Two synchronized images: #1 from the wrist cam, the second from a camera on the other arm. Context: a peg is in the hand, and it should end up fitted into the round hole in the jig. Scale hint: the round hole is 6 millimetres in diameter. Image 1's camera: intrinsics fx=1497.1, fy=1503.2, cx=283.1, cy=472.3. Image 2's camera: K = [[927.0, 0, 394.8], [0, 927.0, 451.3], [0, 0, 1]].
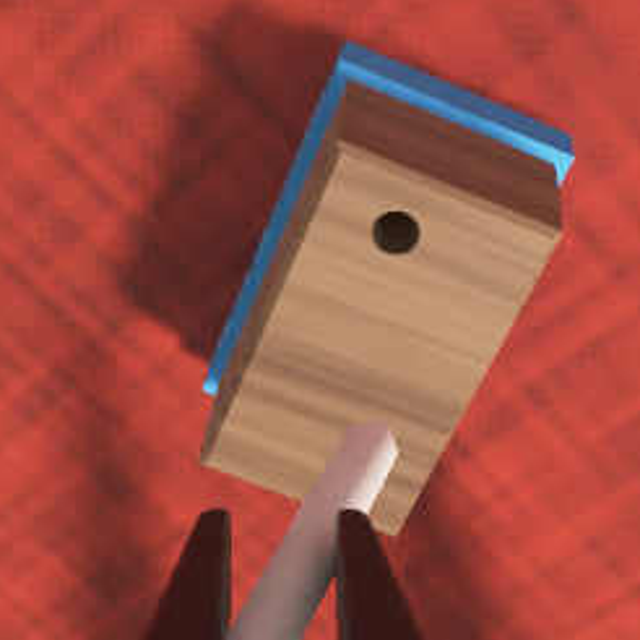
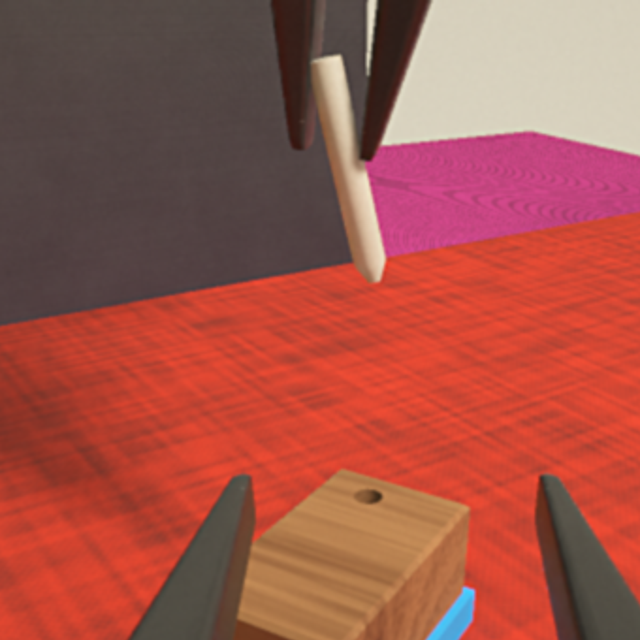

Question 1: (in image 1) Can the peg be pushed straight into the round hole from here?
No. Swing the peg's back end 14° right, pivoting on its tip. Then push it straight in.
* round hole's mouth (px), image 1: [395, 233]
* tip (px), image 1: [379, 429]
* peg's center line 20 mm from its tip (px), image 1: [314, 545]
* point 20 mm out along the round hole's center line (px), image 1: [388, 310]
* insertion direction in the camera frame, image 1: [0.10, -0.56, 0.82]
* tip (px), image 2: [373, 280]
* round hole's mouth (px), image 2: [368, 496]
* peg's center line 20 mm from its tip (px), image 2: [348, 168]
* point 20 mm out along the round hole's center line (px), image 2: [370, 406]
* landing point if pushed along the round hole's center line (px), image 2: [368, 496]
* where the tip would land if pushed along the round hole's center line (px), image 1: [396, 233]
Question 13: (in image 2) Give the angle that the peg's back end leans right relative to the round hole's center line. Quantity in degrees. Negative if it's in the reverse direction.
-14
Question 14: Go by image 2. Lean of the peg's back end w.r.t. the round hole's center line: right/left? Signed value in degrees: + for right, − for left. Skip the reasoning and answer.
-14
